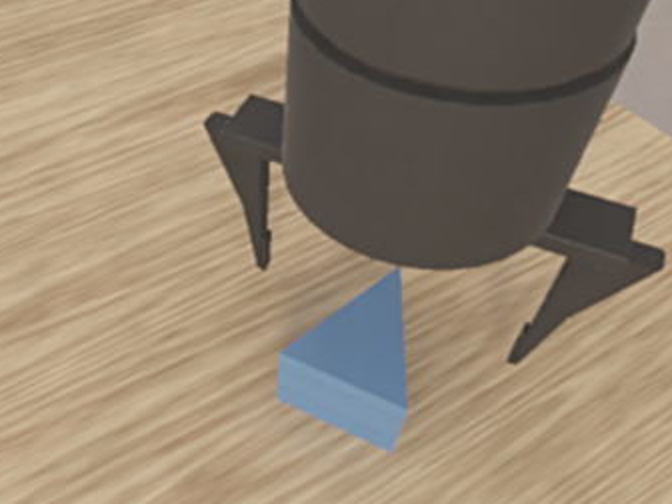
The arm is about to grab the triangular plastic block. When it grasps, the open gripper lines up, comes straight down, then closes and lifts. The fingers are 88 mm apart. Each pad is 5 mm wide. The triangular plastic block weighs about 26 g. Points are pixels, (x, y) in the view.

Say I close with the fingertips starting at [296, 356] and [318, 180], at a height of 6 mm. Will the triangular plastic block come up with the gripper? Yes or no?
No
